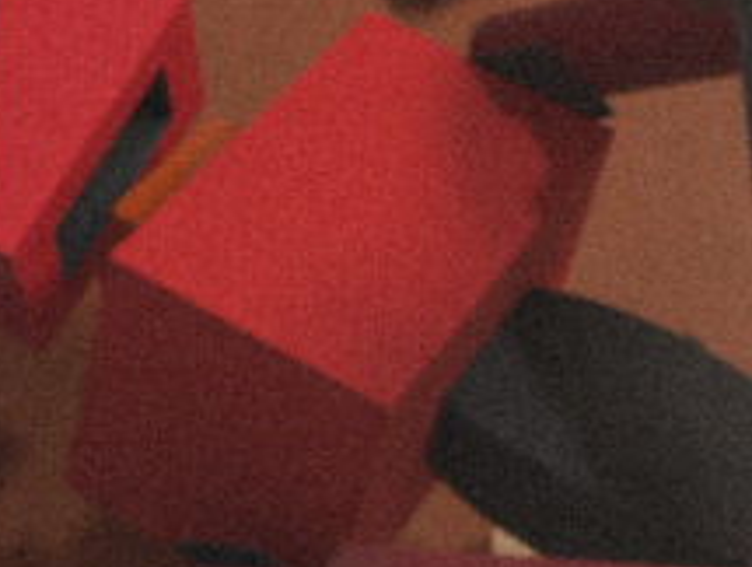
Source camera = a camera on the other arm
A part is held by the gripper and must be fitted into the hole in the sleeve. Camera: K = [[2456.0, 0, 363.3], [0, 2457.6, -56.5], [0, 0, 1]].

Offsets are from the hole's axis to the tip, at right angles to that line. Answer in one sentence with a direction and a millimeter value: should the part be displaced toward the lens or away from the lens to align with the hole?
It should be displaced 2.6 mm toward the lens.
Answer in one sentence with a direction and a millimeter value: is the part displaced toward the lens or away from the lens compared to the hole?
It is displaced 2.6 mm away from the lens.
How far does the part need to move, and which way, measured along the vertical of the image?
0.7 mm toward the top
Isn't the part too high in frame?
No
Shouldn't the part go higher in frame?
Yes
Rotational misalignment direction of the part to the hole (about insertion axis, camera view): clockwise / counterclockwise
clockwise
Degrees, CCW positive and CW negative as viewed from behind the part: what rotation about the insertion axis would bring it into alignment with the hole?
27°
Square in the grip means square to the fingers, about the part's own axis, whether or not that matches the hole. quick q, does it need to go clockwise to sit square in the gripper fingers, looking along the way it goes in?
no
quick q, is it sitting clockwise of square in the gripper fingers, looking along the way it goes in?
yes
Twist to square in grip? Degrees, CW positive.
-27°
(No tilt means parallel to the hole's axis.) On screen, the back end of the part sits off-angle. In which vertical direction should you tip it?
Up
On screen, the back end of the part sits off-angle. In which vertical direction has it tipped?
Down
